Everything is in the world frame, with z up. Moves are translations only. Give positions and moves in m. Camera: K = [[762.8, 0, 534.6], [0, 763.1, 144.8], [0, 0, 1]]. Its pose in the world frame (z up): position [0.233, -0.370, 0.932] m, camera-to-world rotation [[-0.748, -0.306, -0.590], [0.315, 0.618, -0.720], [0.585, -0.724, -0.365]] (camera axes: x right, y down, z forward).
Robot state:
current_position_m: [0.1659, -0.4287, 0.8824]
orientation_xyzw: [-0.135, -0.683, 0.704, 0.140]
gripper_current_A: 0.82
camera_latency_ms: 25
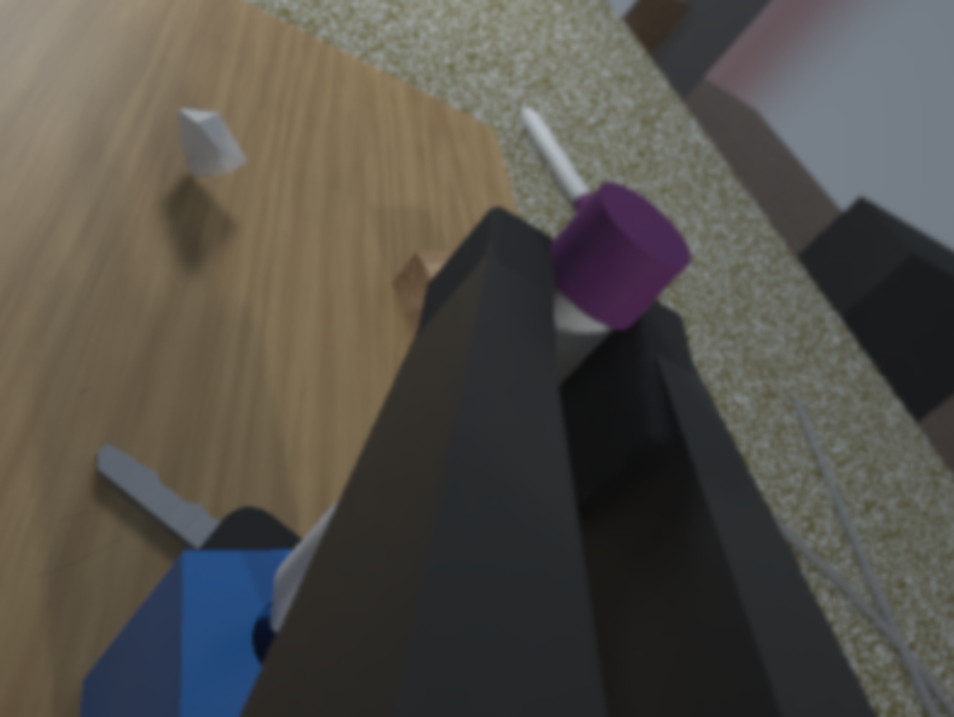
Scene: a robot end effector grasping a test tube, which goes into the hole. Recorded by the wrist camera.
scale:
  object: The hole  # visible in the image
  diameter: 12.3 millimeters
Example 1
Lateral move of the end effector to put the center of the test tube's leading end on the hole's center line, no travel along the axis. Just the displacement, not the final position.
[-0.0015, 0.0025, 0.0000]
